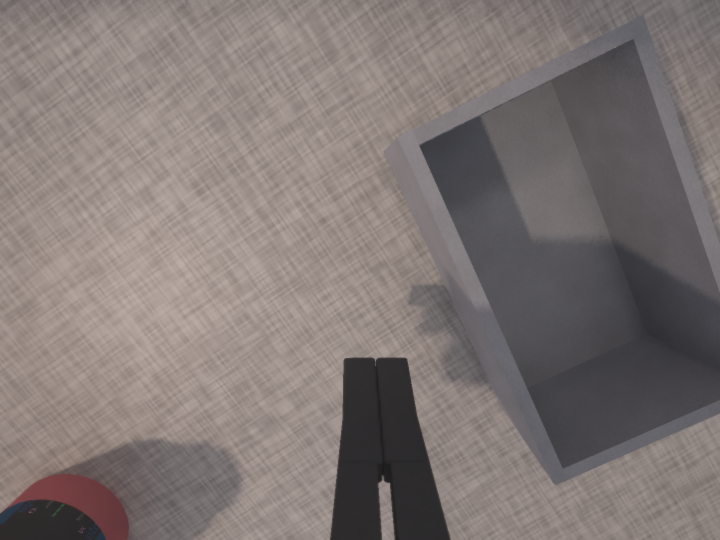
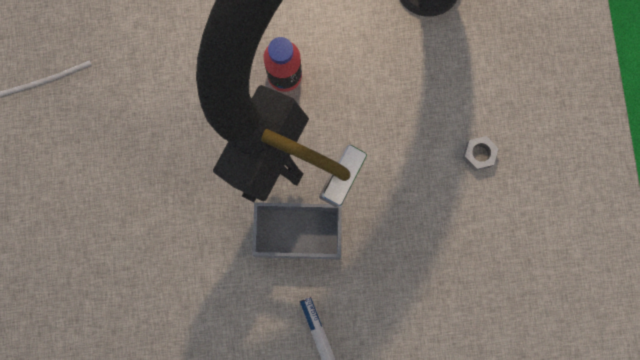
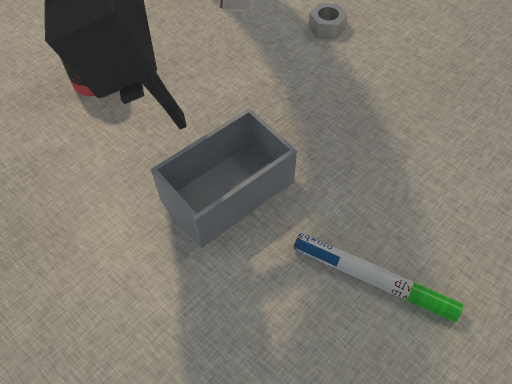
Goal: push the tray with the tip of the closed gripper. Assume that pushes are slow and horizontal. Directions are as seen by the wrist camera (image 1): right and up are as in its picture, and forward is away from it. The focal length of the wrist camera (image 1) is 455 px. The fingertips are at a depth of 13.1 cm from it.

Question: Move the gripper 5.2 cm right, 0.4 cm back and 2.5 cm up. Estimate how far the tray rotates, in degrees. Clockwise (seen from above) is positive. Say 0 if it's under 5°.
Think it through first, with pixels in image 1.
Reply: The push goes from (375, 366) to (563, 279).
In image 1, it goes mostly right.
The center of mass is at (547, 255). Projected to the push's height, it's at (582, 268).
The push's line passes through the center of mass.
Pushing right, through the center of mass, slides it with almost no turn.
Answer: 0

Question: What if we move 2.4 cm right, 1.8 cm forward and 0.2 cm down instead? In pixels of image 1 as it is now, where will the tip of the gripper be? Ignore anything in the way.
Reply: (445, 361)

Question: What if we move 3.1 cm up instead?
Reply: (375, 259)

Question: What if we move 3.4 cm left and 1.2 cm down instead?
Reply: (257, 408)

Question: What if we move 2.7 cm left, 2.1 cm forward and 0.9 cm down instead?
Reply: (293, 380)

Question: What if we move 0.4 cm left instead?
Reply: (362, 365)

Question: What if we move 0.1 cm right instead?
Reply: (377, 366)
